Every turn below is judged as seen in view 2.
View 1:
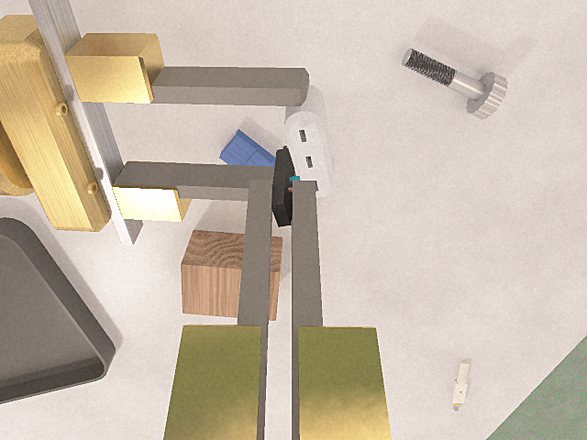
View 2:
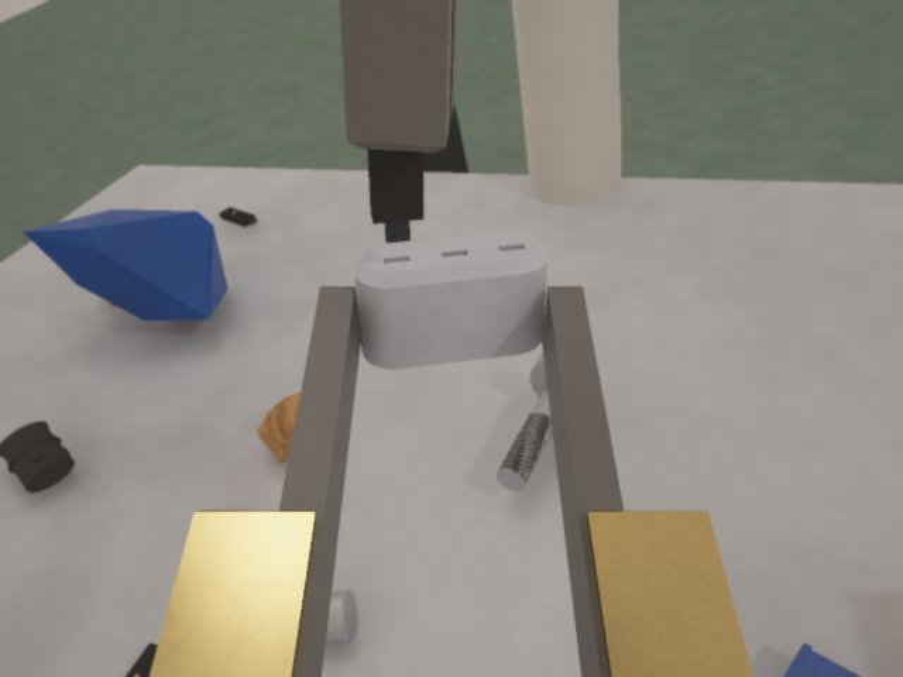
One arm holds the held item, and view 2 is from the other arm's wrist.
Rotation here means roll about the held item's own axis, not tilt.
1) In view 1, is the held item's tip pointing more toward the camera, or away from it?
Away

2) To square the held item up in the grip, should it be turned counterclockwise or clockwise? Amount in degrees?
Clockwise, 16 degrees
